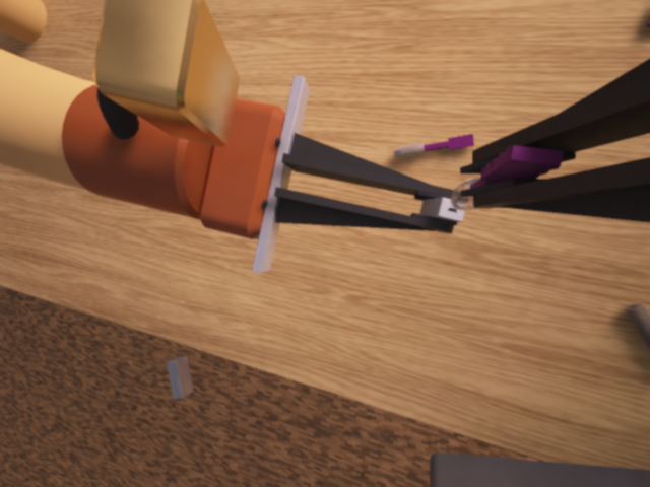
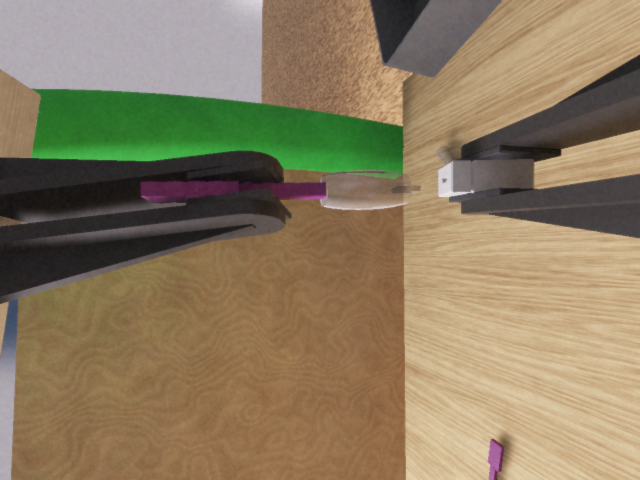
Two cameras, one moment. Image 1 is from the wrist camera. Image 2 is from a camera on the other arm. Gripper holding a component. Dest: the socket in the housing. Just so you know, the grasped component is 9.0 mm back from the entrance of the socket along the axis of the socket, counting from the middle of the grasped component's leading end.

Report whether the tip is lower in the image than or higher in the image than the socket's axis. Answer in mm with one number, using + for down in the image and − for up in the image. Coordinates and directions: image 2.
2.8
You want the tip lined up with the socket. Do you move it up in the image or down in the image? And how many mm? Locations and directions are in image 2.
2.8 mm up
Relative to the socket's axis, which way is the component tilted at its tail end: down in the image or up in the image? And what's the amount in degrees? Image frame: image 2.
0°
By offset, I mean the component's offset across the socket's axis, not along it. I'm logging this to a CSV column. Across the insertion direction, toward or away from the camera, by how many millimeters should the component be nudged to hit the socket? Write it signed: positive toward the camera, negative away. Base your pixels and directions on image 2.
-2.7
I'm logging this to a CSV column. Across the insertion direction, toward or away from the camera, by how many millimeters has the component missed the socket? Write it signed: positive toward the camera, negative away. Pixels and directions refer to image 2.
2.7
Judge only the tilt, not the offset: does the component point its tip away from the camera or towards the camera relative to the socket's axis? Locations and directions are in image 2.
Away
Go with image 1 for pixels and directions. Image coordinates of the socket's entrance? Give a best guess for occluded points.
(452, 209)
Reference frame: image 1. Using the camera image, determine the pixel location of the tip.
(459, 201)
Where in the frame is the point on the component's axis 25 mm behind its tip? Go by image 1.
(474, 192)
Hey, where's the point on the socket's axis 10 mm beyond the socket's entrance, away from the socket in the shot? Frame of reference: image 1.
(463, 209)
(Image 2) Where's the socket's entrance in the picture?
(444, 179)
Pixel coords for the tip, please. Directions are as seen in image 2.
(417, 189)
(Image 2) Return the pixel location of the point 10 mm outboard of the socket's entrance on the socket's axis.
(412, 180)
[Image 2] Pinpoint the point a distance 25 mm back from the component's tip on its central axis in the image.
(339, 190)
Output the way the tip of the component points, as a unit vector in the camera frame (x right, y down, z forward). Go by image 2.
[0.97, -0.05, 0.24]
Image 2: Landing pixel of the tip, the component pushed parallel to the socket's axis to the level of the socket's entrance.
(447, 189)
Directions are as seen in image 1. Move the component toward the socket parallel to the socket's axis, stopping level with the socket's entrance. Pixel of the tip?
(449, 202)
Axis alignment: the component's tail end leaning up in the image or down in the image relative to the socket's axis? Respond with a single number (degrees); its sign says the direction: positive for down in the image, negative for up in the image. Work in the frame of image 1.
-6
